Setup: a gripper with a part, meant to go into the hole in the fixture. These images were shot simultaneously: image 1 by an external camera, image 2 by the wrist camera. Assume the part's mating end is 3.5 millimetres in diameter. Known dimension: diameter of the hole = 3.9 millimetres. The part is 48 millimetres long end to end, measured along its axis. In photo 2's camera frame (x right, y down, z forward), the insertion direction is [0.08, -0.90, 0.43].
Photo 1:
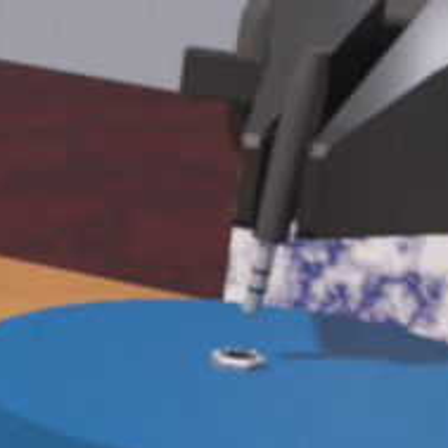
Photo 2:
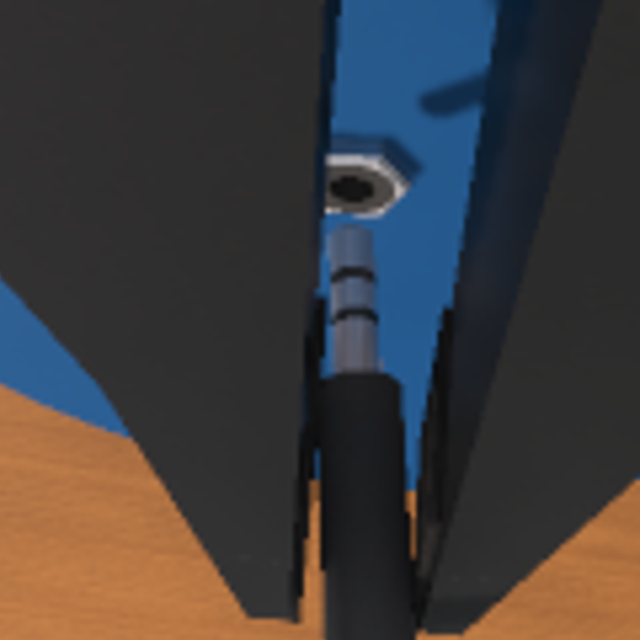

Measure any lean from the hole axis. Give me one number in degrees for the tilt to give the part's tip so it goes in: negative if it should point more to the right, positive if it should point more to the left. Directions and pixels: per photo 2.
-7°
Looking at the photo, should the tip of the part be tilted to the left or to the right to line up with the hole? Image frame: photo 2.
To the right.
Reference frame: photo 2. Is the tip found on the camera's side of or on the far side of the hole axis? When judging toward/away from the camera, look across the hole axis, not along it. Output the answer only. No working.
Camera's side
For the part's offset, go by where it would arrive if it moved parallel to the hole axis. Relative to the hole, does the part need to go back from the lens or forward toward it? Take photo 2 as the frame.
Back from the lens, 4.3 mm.
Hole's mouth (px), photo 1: x=238, y=355
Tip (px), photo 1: x=250, y=313
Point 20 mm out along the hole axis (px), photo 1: x=252, y=246
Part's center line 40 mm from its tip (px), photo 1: x=305, y=96
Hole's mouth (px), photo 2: x=351, y=189
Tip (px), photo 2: x=350, y=231
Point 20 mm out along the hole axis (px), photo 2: x=331, y=408
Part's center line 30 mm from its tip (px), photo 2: x=367, y=587
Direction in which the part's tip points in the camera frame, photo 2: [-0.04, -0.90, 0.43]
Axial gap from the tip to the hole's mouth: 6.7 mm
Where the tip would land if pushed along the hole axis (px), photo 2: x=357, y=159
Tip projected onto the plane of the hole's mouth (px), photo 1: x=246, y=349
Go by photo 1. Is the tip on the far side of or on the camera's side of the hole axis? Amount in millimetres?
Far side, 4.2 mm
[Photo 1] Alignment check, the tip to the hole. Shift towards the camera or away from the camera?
Towards
